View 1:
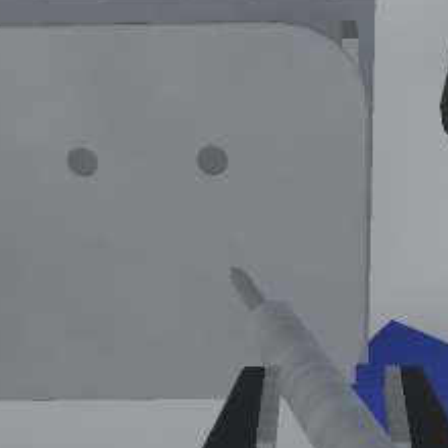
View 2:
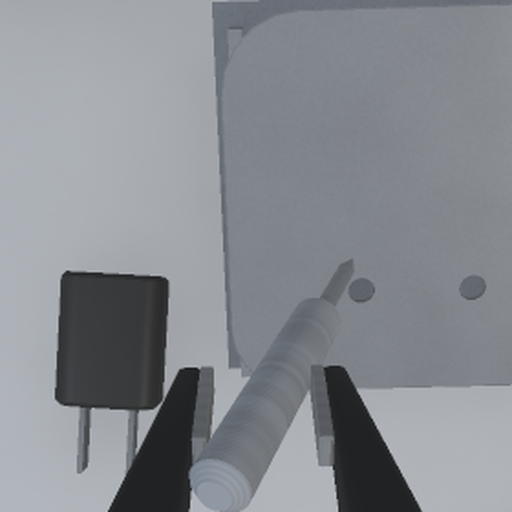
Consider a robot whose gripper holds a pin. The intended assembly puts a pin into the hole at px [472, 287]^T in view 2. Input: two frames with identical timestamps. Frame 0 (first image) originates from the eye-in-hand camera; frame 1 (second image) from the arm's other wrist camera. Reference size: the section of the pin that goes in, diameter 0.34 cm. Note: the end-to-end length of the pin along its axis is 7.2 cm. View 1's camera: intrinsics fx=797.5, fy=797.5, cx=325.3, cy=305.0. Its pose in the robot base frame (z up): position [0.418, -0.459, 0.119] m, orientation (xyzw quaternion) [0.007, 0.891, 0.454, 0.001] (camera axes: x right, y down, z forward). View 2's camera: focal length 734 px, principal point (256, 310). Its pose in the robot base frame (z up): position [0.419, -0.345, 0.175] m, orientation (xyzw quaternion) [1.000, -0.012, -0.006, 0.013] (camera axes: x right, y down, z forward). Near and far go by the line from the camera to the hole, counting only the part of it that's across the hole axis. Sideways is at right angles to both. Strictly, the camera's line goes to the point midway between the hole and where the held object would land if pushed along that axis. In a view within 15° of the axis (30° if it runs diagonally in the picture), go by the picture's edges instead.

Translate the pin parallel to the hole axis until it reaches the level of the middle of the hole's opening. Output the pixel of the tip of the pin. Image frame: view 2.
(342, 233)
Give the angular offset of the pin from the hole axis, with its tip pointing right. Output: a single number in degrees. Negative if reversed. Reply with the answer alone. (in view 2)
20.8
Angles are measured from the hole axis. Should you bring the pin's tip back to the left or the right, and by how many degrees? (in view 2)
The left, 20.8°
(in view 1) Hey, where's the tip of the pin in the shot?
(232, 267)
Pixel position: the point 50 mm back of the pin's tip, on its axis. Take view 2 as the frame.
(272, 397)
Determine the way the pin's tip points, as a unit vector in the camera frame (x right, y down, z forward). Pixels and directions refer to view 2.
[0.35, -0.47, 0.81]
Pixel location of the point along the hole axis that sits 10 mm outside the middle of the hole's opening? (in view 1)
(69, 182)
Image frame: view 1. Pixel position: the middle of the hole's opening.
(82, 162)
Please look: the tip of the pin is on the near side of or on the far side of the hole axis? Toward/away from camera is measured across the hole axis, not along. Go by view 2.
Near side
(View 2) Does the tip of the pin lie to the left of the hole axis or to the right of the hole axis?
Left
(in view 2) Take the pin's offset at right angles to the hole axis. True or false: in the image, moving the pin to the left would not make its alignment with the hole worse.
False
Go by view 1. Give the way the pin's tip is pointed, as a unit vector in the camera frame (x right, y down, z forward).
[-0.35, -0.41, 0.84]
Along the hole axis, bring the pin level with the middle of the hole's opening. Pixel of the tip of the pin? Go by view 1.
(241, 223)
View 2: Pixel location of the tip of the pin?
(352, 260)
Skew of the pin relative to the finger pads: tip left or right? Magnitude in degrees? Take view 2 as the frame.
Right, 20.4°
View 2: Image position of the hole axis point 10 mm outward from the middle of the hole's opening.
(484, 303)
